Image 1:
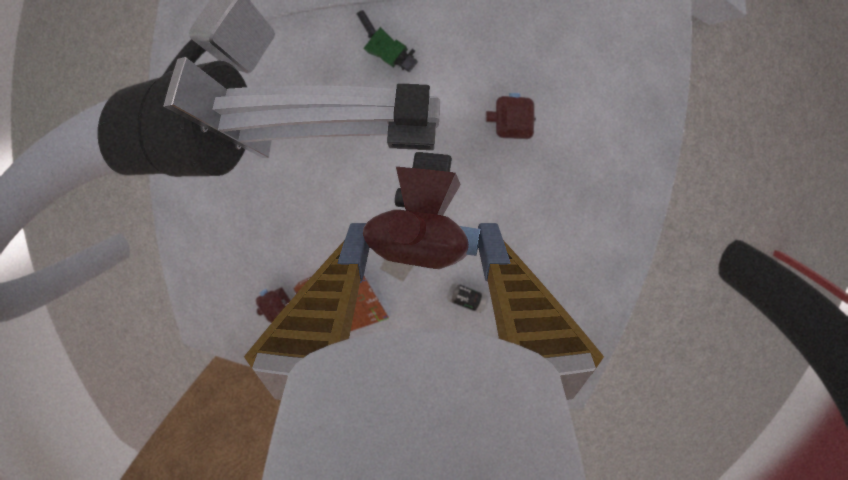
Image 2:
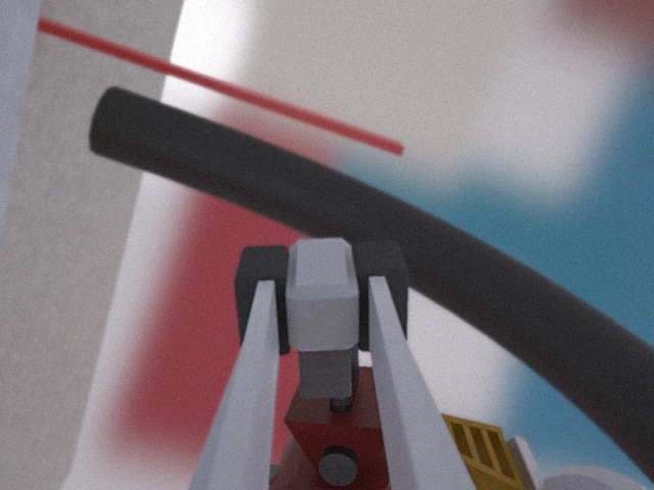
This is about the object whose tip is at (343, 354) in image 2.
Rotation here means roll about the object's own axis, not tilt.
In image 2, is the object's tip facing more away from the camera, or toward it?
Toward

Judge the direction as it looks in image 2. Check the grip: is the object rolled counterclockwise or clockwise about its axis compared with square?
Clockwise

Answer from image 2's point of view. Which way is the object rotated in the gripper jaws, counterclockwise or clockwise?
Clockwise

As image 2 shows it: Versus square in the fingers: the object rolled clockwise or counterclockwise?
Clockwise
